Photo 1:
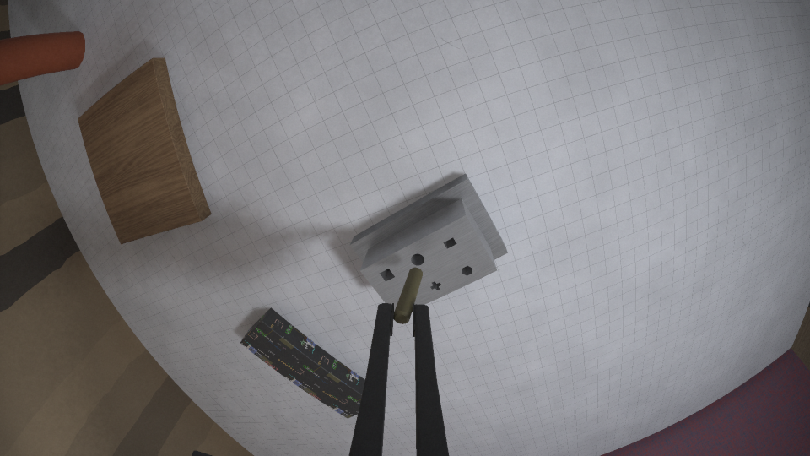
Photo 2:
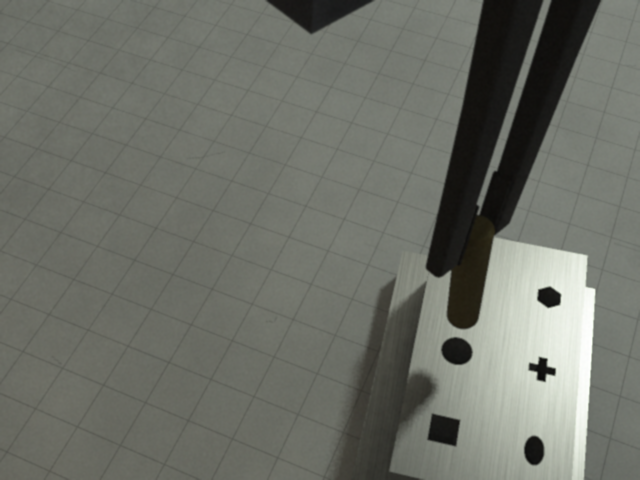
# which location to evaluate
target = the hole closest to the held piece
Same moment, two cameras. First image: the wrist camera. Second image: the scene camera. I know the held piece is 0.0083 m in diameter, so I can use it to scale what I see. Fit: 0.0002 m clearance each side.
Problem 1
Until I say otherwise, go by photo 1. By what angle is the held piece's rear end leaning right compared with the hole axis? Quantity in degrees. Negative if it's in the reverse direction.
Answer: -7

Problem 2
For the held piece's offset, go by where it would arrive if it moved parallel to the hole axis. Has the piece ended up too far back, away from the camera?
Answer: No
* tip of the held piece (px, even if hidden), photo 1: [416, 272]
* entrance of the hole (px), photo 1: [417, 259]
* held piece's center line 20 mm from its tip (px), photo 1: [409, 291]
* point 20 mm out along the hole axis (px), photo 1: [416, 276]
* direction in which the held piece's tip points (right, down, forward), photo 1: [0.19, -0.41, 0.89]
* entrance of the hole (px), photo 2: [456, 351]
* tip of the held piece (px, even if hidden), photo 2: [462, 316]
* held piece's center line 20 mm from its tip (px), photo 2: [467, 279]
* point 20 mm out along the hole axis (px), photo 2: [468, 313]
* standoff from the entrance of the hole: 17.1 mm
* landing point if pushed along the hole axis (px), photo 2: [453, 348]
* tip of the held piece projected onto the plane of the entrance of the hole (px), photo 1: [417, 258]

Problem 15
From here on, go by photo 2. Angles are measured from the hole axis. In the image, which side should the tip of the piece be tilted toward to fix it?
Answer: Left
